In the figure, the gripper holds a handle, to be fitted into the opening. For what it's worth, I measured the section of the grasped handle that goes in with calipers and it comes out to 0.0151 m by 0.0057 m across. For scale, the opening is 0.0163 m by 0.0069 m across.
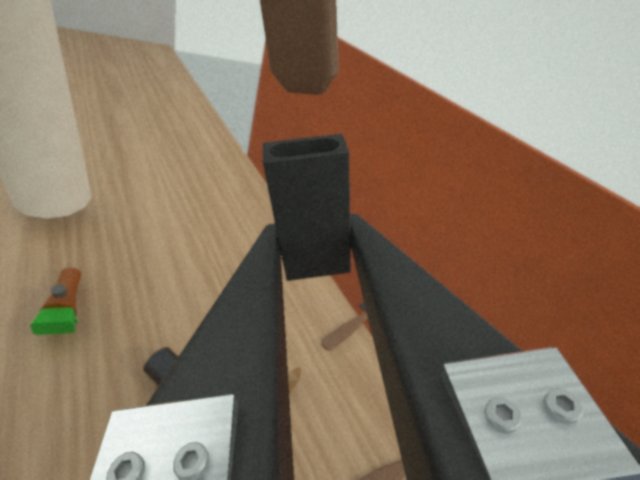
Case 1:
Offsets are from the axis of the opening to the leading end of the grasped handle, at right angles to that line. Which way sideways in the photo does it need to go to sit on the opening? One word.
left
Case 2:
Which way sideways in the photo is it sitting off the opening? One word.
right
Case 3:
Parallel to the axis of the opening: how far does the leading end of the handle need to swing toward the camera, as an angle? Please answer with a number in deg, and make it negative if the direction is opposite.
0
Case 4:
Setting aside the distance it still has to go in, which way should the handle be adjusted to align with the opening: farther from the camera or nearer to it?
Nearer
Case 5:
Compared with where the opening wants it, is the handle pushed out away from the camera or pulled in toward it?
Pushed out
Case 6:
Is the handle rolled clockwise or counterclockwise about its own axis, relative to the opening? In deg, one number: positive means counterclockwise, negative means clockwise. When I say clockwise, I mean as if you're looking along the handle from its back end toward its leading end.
-30
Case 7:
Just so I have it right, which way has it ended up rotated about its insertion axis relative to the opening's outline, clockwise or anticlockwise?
Clockwise
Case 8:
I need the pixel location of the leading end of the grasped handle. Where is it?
[305, 91]
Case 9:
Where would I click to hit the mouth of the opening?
[304, 147]
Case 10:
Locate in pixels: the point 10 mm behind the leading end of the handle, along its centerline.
[300, 38]
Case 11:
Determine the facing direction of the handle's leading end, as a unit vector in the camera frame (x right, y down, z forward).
[0.07, 0.74, 0.66]
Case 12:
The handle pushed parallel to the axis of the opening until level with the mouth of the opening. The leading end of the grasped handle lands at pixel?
[310, 142]
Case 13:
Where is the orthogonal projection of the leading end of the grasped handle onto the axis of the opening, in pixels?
[298, 95]
